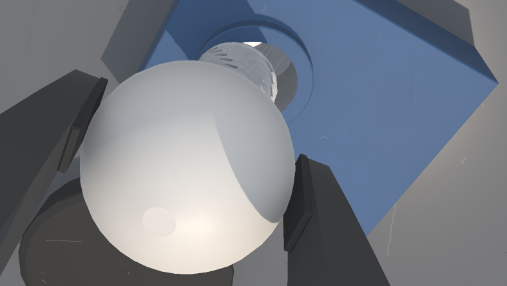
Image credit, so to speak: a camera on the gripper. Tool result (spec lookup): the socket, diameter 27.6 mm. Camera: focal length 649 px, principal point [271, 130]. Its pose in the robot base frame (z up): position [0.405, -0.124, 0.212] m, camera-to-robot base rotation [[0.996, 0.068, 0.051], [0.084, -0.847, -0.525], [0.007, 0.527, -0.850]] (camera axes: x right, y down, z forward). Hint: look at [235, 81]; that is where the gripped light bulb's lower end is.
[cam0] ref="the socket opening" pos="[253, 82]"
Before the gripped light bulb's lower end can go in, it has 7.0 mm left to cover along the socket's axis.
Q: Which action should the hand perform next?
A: Tilt the gripped light bulb's tail end 9 deg right and 7 deg to the far side, pivoting on its leading end. Shift the gripped light bulb 5.3 mm right and 3.6 mm to the far side. Then slide it straight in.
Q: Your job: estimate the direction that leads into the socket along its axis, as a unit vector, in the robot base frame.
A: [0.00, 0.00, -1.00]
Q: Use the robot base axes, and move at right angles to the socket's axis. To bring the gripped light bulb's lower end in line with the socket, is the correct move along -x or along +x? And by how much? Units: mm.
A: +x, 5.4 mm
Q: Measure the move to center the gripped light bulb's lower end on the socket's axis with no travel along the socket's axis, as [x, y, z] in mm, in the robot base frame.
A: [5.4, -3.5, 0.0]
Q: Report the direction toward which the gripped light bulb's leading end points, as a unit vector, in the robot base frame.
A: [0.15, -0.12, -0.98]
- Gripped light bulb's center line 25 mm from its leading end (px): [218, 113]
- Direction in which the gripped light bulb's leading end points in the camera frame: [0.14, -0.41, 0.90]
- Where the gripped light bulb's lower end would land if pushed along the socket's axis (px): [236, 71]
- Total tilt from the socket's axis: 11 deg
